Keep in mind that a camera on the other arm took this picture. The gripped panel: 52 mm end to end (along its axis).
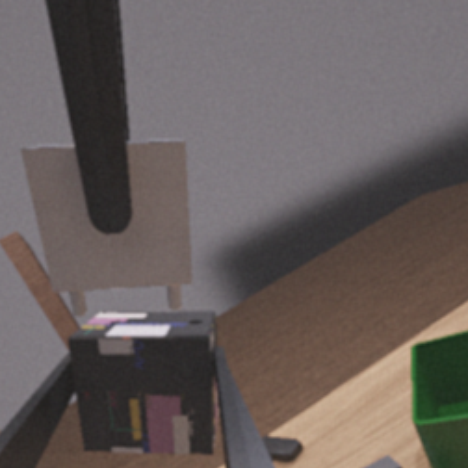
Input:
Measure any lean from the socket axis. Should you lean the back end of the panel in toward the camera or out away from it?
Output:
away
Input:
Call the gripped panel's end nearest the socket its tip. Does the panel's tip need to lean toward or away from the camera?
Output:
It needs to lean toward the camera.
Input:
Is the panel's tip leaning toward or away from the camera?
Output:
It's leaning away from the camera.
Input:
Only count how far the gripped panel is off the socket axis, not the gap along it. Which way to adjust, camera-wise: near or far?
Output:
Far.
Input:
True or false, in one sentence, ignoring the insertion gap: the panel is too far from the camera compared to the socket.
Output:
False, it is not too far from the camera.
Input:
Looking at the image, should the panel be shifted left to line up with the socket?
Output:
No
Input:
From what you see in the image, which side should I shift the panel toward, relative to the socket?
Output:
The right
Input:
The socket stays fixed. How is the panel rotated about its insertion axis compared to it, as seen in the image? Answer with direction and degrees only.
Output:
counterclockwise 9.9 degrees
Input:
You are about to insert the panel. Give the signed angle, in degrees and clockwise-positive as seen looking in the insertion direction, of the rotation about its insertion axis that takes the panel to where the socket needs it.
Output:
+9.9°
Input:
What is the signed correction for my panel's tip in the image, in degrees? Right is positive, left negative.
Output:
-1.8°
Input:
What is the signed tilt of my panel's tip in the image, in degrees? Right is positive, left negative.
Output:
1.8°
